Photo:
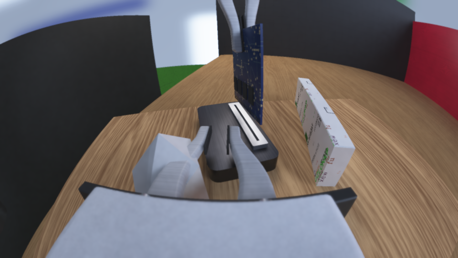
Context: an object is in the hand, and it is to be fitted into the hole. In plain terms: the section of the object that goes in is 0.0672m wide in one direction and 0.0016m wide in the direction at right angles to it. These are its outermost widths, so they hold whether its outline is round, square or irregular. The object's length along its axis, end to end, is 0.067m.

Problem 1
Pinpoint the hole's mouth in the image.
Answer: [244, 119]
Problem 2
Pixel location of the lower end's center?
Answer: [245, 108]
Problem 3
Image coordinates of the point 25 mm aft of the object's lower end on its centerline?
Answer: [245, 80]
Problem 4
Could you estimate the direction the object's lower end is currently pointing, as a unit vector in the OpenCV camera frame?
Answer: [0.05, 0.88, 0.47]
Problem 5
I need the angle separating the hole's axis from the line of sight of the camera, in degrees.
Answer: 60
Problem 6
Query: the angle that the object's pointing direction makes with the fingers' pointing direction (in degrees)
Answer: 10
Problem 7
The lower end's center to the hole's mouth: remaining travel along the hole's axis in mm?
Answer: 12.7 mm
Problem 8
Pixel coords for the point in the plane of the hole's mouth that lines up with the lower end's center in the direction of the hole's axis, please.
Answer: [245, 121]
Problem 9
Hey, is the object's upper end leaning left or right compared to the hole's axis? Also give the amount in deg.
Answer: 1° left
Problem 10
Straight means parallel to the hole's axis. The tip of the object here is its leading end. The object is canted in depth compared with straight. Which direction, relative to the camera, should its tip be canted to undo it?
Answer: Away from the camera
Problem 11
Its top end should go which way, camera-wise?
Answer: Toward the camera.
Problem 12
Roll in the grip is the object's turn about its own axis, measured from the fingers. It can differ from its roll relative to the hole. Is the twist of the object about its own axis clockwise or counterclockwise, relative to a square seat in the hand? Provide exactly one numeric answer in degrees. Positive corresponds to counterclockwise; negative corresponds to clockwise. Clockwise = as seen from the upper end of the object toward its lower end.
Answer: 0
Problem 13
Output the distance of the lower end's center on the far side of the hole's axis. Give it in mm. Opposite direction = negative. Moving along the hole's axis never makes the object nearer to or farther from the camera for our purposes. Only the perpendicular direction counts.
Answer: -3.2
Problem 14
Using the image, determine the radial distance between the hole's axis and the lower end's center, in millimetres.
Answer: 3.3
